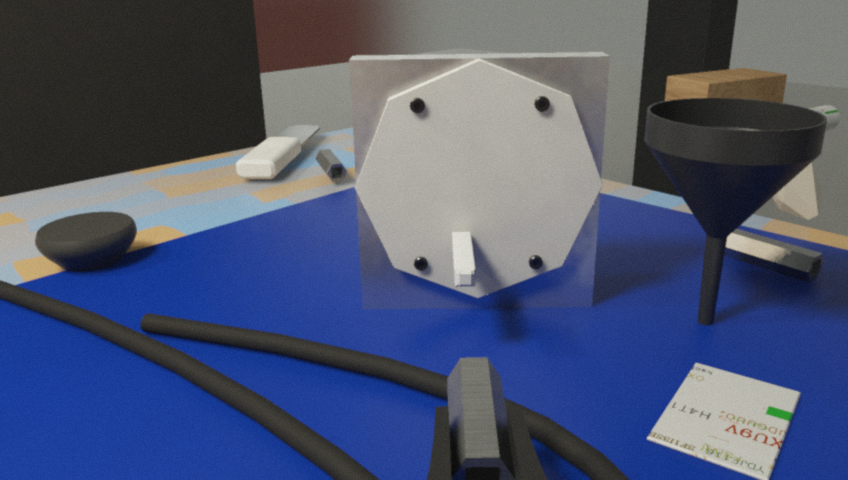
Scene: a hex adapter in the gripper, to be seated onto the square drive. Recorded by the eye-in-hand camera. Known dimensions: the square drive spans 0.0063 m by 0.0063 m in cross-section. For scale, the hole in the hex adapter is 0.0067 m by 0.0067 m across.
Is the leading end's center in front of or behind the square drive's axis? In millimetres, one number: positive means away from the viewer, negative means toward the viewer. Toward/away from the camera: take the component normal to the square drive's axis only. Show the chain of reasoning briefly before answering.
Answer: Leading end at [474, 377], square drive at [465, 279]
Gap along the axis ≈ 53.4 mm
Pushed straight on, it lands at [465, 282]
Its miss has a component of 3.4 px away from the viewer
Scale that way ≈ 2.95 px/mm
Offset = 3.4 / 2.95 = 1.2 mm
Answer: 1.2
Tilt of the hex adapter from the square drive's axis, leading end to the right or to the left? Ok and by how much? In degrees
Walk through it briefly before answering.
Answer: Leading end at [474, 377]
30 mm back along its center line: [480, 459]
If it were straight, that would be at [481, 459]
The difference has a component of 0.9 px to the left
At about 5.03 px/mm, that's 0.9 / 5.03 = 0.2 mm
Its rear end leans asin(0.2 / 30) = 0° that way
Answer: 0°
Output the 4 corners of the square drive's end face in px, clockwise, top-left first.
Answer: [456, 271], [473, 271], [473, 286], [456, 286]
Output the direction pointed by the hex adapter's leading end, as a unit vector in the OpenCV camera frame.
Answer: [0.01, -0.35, 0.94]
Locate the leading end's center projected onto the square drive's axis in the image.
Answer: [474, 372]
